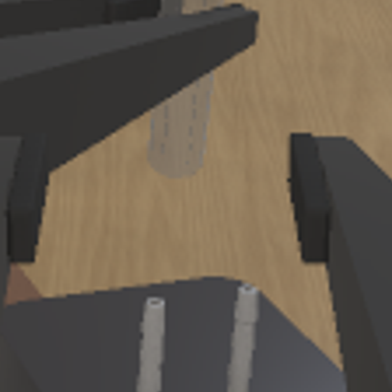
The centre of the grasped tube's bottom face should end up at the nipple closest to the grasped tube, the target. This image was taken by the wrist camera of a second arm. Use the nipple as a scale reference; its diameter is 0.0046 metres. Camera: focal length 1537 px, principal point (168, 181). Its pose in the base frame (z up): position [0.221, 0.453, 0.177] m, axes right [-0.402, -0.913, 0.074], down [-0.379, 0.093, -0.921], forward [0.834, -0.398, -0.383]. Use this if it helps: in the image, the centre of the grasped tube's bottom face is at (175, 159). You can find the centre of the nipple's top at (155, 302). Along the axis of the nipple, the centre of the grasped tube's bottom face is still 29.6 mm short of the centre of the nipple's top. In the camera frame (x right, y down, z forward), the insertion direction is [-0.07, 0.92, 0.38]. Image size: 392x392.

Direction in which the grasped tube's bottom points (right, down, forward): [-0.07, 0.70, 0.71]
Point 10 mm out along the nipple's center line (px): (159, 255)
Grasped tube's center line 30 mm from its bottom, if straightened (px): (188, 4)
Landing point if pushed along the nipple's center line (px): (164, 301)

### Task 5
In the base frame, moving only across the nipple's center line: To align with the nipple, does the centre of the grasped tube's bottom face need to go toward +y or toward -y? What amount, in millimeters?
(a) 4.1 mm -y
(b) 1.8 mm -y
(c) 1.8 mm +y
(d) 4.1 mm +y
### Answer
c

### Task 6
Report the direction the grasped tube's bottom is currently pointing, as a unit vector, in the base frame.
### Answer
[0.36, -0.16, -0.92]

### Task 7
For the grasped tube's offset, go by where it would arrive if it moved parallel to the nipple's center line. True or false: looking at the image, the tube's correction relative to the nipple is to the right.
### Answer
False

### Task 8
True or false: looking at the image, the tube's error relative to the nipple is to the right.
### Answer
True

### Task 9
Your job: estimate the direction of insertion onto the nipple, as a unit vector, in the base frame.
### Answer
[0.00, 0.00, -1.00]

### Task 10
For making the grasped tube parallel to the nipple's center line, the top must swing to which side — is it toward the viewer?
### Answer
No
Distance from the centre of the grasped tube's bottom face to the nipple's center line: 1.8 mm
